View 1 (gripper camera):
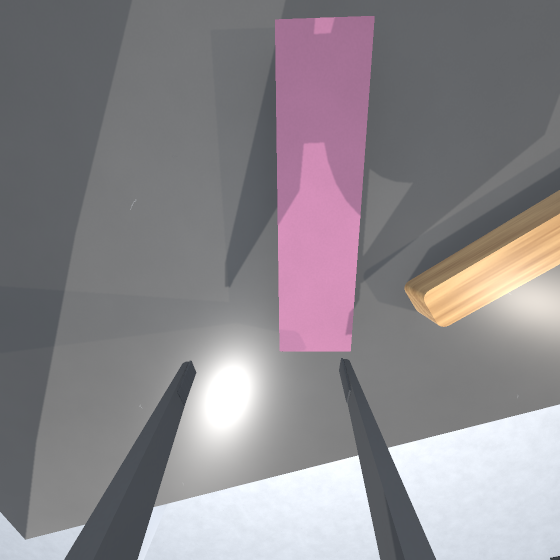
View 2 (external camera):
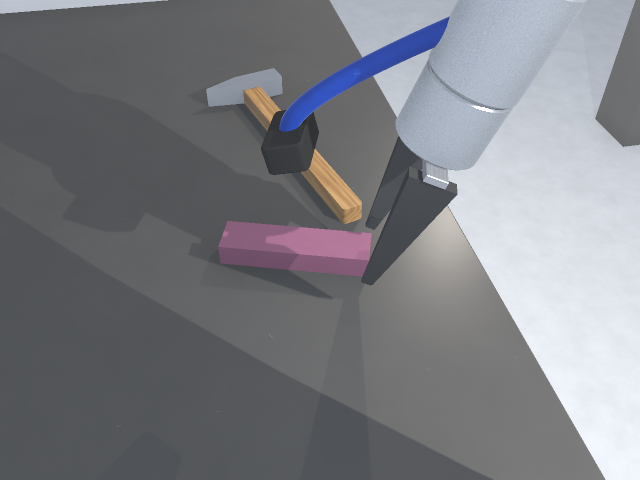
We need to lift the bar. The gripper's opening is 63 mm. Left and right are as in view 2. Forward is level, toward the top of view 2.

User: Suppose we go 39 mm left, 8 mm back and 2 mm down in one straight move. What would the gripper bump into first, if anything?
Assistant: Nothing
